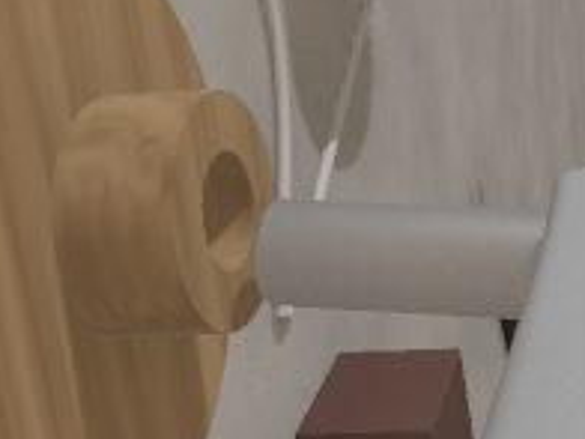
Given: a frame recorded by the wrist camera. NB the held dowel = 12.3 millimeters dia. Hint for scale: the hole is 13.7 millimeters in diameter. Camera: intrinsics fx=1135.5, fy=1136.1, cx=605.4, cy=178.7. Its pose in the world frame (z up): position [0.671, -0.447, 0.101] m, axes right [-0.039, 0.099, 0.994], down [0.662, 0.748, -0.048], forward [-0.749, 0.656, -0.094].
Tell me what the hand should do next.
Tilt the held dowel's tail end 5° up in the image, pivoting on its tip. Shift the held dowel 4.9 mm up in the image and 3.9 mm closer to the camera. Then guide it straight in.
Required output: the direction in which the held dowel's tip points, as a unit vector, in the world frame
[-0.08, -0.05, -1.00]
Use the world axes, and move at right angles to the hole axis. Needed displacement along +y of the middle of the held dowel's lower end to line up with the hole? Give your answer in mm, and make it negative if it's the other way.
-6.2
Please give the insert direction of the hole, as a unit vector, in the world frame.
[0.00, 0.00, -1.00]
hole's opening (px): (229, 211)
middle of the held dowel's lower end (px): (278, 252)
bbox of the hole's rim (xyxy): [202, 150, 254, 271]
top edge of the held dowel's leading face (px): (281, 198)
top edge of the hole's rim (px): (227, 150)
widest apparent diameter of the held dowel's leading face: 107 px
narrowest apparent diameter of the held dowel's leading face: 43 px
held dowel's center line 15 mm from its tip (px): (404, 258)
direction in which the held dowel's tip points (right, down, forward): [-0.99, -0.04, 0.13]
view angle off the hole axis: 66°
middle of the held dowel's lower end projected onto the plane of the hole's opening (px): (245, 253)
